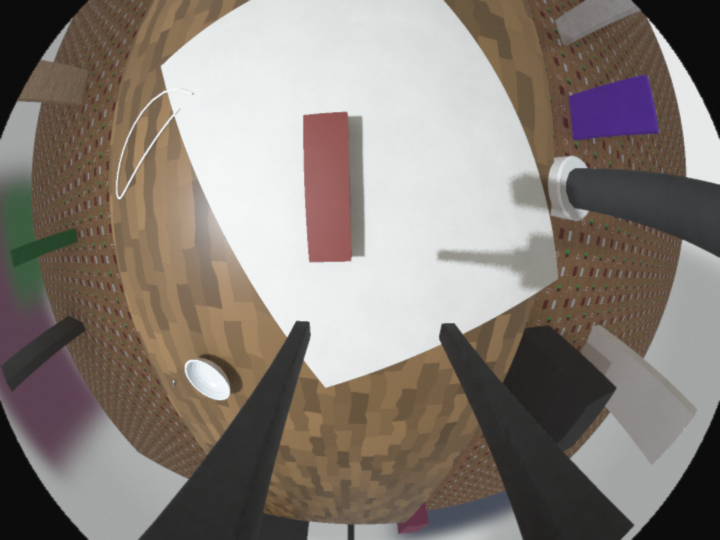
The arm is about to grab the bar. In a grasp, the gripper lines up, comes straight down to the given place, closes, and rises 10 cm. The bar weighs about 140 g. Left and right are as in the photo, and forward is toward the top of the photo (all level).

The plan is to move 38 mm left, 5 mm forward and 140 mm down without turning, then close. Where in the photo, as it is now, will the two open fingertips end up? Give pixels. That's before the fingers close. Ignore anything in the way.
[299, 249] and [360, 251]

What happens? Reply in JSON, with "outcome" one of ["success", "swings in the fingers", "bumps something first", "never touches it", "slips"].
{"outcome": "success"}

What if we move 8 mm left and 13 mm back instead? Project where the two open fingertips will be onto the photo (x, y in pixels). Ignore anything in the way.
[296, 349] and [420, 352]

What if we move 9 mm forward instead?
[308, 312] and [442, 314]

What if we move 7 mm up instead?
[307, 336] and [444, 338]

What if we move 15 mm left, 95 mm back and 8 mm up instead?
[304, 445] and [394, 448]

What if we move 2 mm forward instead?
[309, 324] and [440, 326]

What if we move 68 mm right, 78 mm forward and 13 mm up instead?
[482, 152] and [583, 184]

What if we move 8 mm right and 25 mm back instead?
[330, 369] and [445, 367]
